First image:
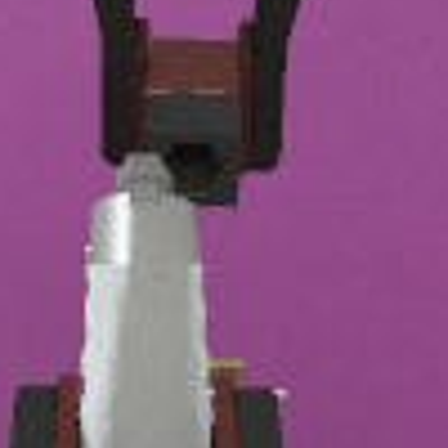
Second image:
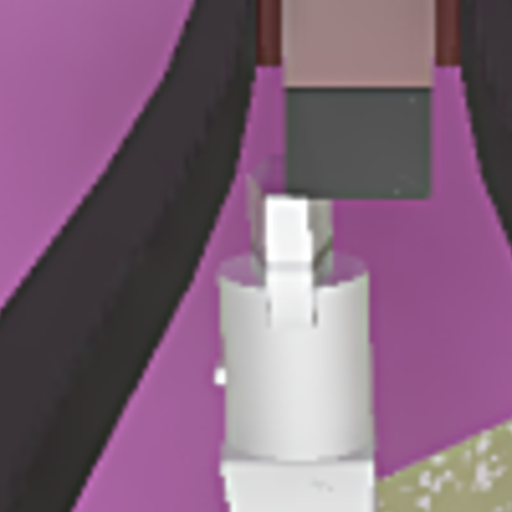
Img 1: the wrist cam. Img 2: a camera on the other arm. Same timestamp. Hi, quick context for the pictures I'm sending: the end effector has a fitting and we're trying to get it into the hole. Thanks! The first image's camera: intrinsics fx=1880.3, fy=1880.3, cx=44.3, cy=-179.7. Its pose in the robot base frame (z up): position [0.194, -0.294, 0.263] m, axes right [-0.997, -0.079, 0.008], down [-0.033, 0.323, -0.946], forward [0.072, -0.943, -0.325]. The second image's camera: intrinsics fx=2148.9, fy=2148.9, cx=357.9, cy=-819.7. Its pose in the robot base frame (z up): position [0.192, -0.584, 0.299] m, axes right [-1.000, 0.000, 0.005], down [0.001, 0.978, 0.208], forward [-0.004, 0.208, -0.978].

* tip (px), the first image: [143, 174]
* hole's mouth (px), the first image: [191, 168]
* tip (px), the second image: [288, 174]
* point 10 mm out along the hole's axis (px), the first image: [190, 214]
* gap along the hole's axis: 1.4 mm
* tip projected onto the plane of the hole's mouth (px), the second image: [288, 157]
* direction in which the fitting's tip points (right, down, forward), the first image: [0.05, -0.31, 0.95]
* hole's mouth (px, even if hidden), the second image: [358, 159]
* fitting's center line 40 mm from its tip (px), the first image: [145, 391]
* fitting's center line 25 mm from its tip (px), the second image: [301, 464]
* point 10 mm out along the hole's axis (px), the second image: [358, 278]
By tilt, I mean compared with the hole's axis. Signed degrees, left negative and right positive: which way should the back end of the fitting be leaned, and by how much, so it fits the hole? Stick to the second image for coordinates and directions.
-2°
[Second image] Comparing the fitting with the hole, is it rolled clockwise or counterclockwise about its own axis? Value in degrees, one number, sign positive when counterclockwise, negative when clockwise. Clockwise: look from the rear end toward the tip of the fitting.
+2
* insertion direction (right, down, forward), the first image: [0.08, -0.31, 0.95]
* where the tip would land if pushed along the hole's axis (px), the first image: [144, 168]
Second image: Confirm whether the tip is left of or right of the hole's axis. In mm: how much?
left, 5.2 mm
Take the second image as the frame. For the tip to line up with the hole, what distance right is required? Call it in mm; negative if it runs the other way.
+5.2
